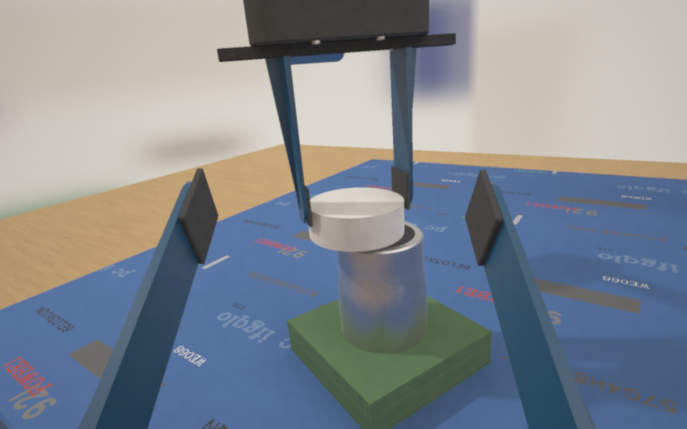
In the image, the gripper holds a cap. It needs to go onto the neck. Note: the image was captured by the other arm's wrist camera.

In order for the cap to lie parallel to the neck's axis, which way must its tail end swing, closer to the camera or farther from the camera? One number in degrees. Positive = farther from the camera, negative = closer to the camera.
0

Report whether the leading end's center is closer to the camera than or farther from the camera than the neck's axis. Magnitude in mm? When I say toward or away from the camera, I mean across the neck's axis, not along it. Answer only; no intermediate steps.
2 mm closer
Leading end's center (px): (356, 231)
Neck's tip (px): (379, 234)
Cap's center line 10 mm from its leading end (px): (356, 216)
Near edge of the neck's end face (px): (381, 251)
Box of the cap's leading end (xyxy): [310, 215, 403, 252]
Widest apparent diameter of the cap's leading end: 94 px
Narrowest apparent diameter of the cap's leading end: 36 px
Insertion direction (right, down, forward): [0.08, 0.94, 0.33]
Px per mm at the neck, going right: 1.6
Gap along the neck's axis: 3 mm
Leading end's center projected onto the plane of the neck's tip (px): (357, 236)
